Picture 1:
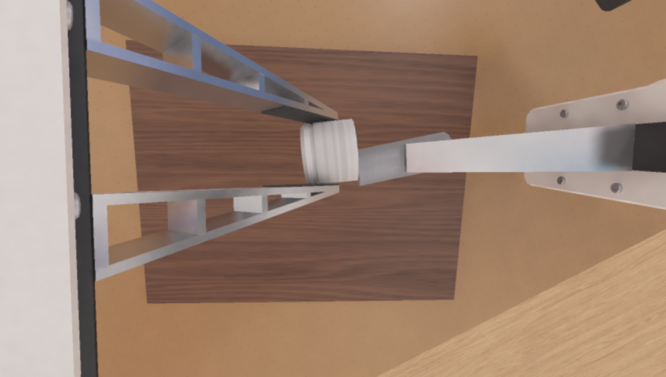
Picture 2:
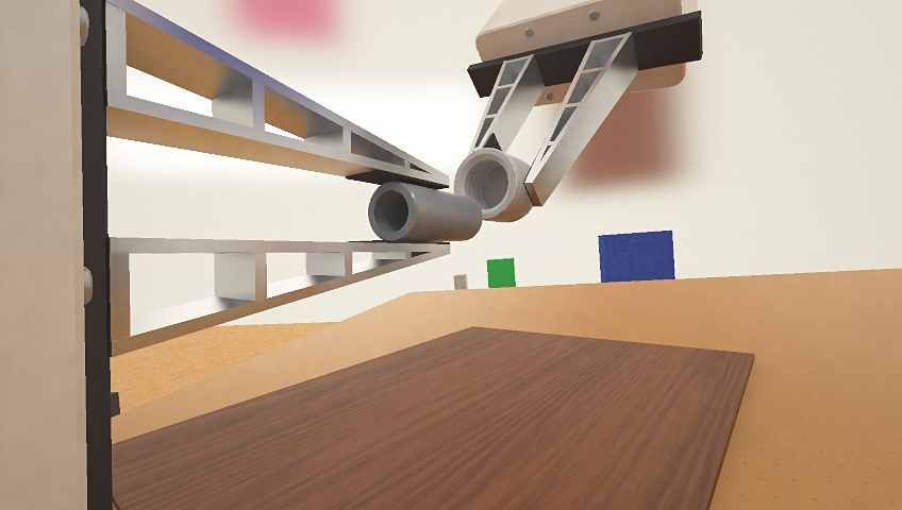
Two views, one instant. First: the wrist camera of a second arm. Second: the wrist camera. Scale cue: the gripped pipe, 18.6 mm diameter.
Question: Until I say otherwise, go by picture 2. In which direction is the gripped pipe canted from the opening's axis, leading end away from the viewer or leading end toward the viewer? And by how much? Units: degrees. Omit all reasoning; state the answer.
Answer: Away, 6°
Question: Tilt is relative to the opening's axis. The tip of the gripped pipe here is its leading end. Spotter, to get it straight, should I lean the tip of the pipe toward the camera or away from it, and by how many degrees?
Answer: Toward the camera, 6°
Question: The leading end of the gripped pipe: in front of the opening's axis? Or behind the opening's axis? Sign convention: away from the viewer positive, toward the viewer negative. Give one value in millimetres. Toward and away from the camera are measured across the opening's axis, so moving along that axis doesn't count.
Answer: 6.3
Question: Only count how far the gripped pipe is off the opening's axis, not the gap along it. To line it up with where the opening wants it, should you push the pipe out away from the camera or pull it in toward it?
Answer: Pull in
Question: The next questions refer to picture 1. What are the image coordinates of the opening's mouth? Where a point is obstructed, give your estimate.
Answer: (354, 149)
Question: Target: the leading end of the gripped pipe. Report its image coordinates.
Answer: (356, 168)
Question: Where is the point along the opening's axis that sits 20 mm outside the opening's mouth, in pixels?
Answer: (396, 145)
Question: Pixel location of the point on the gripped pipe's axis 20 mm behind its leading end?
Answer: (393, 160)
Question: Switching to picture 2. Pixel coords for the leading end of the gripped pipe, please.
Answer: (461, 218)
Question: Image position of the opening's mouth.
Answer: (483, 184)
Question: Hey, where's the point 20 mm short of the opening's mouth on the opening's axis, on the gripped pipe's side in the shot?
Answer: (455, 176)
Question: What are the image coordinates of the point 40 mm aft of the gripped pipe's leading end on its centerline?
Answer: (406, 213)
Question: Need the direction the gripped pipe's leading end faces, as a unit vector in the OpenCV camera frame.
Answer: [0.47, -0.04, 0.88]
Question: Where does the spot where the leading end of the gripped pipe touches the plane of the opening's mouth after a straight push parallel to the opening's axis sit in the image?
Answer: (463, 218)
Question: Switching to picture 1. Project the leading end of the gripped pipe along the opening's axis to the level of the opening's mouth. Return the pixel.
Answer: (354, 168)
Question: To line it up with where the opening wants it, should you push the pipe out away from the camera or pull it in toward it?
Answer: Pull in
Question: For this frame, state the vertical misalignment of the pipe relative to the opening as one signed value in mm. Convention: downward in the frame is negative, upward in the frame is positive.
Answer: -9.1 mm
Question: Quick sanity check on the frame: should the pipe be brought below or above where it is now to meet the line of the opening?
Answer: Above
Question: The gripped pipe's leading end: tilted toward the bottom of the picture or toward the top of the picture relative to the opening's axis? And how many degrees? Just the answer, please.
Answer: Down, 6°
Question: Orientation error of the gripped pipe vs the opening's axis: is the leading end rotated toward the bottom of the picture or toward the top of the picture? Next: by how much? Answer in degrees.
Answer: Down, 6°
